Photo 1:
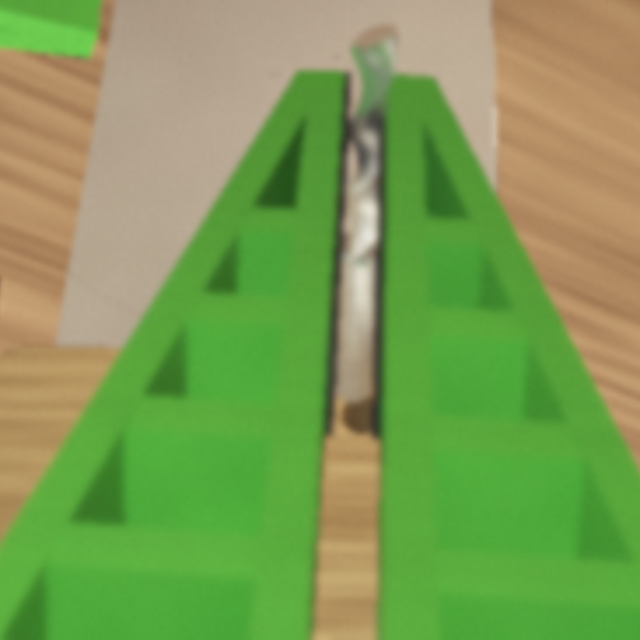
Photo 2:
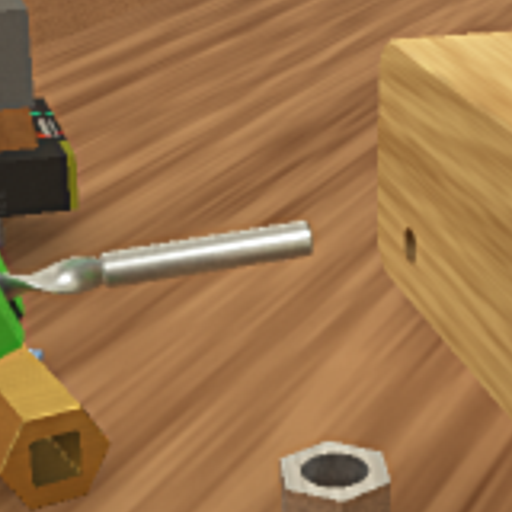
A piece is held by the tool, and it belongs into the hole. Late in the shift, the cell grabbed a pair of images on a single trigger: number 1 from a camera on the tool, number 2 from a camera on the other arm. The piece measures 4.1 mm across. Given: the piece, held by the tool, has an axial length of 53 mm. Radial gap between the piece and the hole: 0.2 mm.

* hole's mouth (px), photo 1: [361, 414]
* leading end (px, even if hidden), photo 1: [351, 385]
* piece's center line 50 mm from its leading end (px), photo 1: [373, 61]
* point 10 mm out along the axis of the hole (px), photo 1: [353, 372]
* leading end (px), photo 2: [311, 237]
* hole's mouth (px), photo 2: [410, 246]
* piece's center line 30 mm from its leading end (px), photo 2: [48, 280]
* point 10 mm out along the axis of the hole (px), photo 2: [328, 255]
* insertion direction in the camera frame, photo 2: [0.95, -0.10, 0.29]
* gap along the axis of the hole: 12.1 mm
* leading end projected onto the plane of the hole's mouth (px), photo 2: [410, 227]
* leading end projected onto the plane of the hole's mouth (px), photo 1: [361, 436]
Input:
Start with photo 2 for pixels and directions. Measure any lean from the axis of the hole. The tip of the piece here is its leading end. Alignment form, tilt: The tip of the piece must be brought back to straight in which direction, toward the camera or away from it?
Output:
The tip must be brought back 9° away from the camera.
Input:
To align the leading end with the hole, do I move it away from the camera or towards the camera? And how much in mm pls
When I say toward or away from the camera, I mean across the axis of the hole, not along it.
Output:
away, 0.8 mm
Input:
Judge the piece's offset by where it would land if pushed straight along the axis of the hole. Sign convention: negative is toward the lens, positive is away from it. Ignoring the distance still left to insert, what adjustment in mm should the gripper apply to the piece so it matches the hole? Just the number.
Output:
0.8
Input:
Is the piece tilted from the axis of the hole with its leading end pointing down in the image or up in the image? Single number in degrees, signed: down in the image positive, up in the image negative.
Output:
-3
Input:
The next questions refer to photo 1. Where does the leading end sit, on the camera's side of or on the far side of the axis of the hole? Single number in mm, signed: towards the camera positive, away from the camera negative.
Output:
2.3
